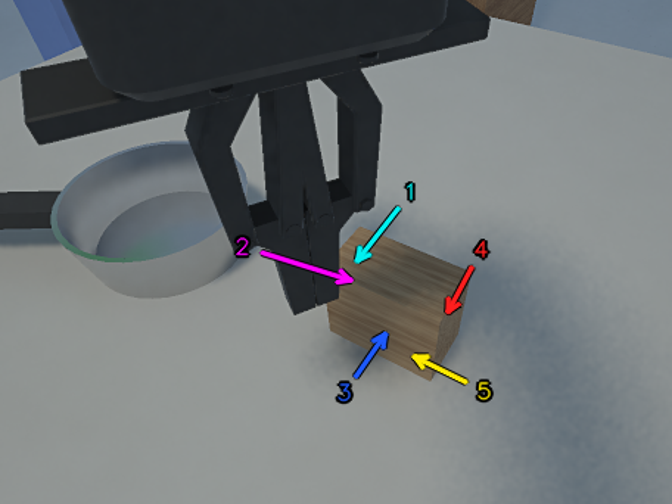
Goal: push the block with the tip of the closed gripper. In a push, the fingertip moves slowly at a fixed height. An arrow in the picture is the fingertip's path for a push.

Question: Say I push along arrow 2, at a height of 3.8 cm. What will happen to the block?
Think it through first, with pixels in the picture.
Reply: The push goes from [262, 252] to [350, 280].
In the picture, it goes mostly right.
The center of mass is at [395, 303]. Projected to the push's height, it's at [395, 293].
The push's line passes through the center of mass.
Pushing right, through the center of mass, slides it with almost no turn.
Answer: It slides along with almost no turn.
